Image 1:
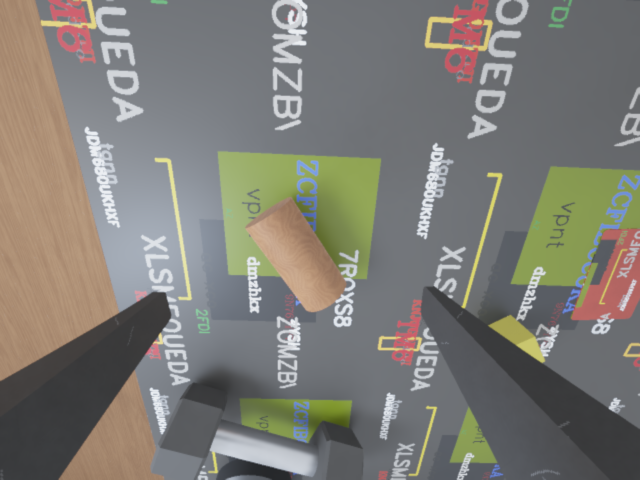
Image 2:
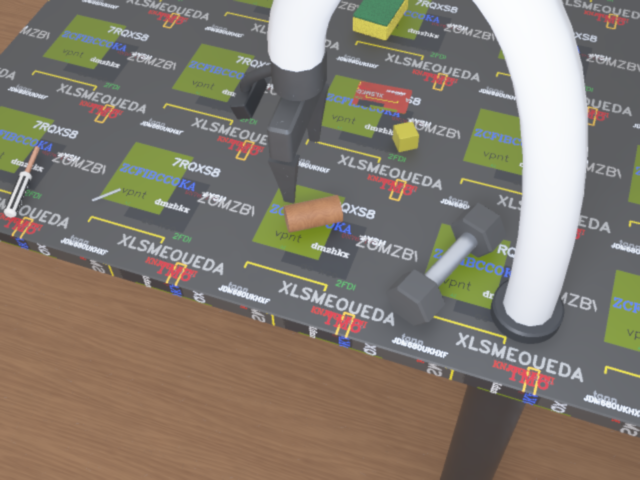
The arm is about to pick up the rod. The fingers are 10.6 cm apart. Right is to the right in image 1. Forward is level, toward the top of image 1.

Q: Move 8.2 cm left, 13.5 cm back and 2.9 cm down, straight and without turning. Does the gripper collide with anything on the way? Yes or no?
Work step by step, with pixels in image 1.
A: Path of the gripper's tip: (295, 301) to (187, 443)
Height above the table: 9.9 cm to 7.1 cm
Nothing is in the way.
Answer: No

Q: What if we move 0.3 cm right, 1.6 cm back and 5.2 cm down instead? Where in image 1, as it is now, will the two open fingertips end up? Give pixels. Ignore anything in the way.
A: (222, 277) and (391, 274)

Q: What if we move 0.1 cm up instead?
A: (166, 305) and (423, 301)

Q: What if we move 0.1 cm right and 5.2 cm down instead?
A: (216, 253) and (390, 250)

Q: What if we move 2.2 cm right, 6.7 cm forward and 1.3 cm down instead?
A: (210, 131) and (492, 127)

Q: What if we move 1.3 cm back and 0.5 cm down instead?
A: (180, 322) and (413, 318)

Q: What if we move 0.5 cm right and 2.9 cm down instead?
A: (208, 271) and (411, 267)

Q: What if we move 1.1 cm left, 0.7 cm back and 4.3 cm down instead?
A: (191, 270) and (373, 267)
